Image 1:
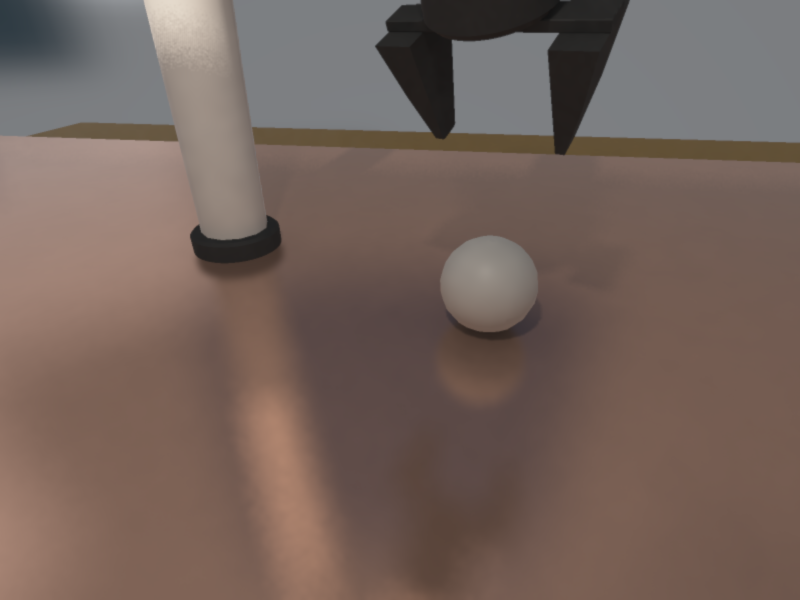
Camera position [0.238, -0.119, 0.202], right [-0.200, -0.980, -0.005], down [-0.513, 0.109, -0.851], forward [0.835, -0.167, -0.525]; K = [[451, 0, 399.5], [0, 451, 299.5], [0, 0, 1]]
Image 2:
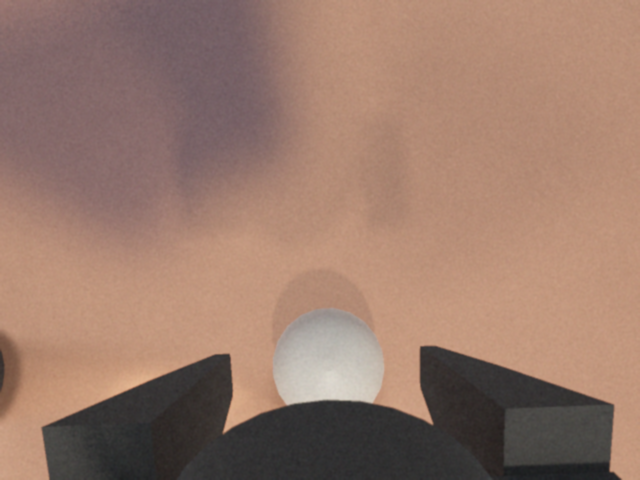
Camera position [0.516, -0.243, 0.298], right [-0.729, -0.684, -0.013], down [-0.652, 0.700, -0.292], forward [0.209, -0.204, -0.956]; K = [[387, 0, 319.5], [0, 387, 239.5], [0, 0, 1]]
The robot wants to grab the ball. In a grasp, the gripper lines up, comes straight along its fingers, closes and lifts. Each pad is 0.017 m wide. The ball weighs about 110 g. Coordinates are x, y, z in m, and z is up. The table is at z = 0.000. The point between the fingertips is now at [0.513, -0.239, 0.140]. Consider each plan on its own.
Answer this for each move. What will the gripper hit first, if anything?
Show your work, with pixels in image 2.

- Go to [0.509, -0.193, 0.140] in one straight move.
Path of the gripper's tip: [325, 370] to [245, 476]
Height above the table: 0.140 m to 0.140 m
Nothing is in the way.
Answer: Nothing

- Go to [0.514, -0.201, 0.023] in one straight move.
Path of the gripper's tip: [325, 370] to [285, 408]
Height above the table: 0.140 m to 0.023 m
After 0.082 m, a finger hits the ball at [358, 390].
Answer: The ball

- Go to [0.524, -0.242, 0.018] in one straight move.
Path of the gripper's tip: [325, 370] to [317, 350]
Height above the table: 0.140 m to 0.018 m
After 0.085 m, a finger hits the ball at [379, 362].
Answer: The ball
